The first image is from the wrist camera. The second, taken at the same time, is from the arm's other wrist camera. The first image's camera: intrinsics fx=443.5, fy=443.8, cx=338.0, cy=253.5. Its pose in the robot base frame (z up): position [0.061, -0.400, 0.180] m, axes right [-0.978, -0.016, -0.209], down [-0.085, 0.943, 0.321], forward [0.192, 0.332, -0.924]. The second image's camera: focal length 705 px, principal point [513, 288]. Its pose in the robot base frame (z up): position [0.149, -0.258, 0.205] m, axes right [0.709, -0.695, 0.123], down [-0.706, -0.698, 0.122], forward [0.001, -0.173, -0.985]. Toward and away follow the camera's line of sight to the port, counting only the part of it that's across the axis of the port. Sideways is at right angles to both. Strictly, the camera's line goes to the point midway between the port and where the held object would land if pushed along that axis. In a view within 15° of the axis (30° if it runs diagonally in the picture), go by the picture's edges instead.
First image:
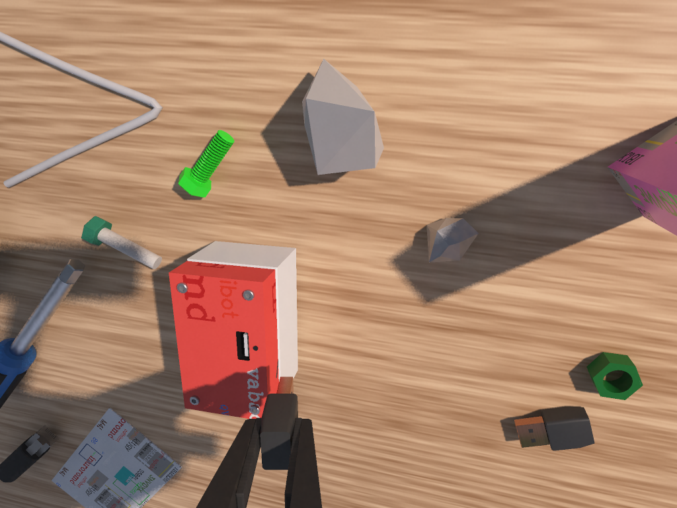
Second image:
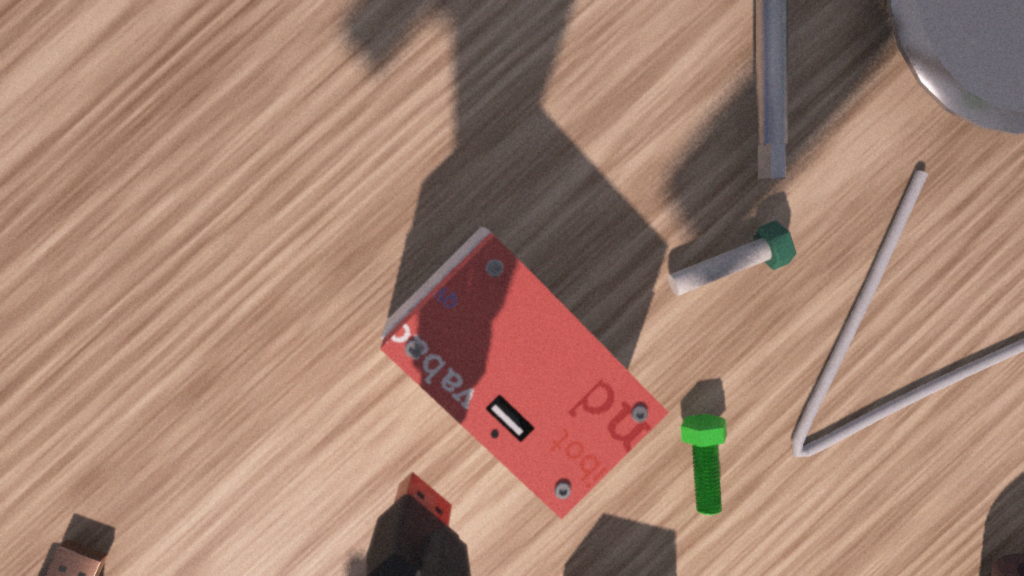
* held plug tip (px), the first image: [287, 391]
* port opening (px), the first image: [242, 346]
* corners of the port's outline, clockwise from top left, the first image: [235, 331], [248, 332], [249, 361], [237, 359]
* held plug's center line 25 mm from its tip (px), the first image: [277, 440]
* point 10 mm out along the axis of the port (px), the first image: [231, 360]
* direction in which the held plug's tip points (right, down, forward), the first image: [0.00, -0.29, 0.96]
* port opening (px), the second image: [510, 418]
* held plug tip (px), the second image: [425, 494]
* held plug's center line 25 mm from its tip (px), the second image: [409, 571]
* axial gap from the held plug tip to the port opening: 15 mm
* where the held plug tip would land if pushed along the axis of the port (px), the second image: [425, 468]
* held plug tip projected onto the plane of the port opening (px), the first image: [299, 367]
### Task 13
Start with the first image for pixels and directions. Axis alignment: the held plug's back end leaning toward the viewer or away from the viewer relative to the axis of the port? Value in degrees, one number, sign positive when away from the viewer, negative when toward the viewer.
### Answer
-8.1
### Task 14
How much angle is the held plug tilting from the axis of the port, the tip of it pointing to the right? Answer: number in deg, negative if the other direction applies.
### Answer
-9.2
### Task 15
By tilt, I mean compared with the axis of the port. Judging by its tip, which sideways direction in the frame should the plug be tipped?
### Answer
Right
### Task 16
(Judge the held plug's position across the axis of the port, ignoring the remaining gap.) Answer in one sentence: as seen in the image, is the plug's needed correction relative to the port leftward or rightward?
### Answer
Its needed correction is leftward.
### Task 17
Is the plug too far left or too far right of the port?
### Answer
right
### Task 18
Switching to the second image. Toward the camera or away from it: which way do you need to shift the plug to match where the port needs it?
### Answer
Toward
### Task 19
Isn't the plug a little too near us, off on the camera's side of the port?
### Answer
No
